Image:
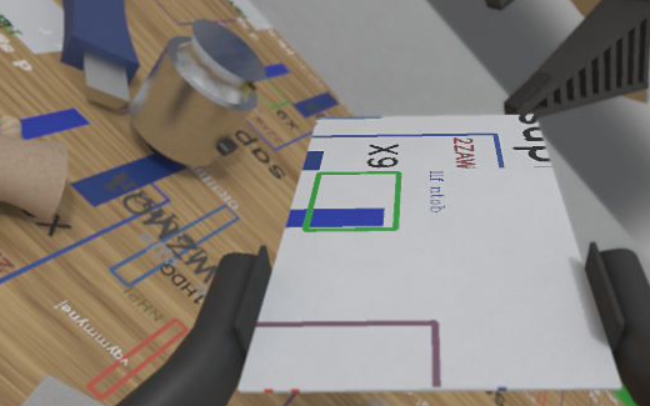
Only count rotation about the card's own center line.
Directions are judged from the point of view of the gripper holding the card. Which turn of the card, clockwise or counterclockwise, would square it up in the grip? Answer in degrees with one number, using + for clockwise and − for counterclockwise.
0.0
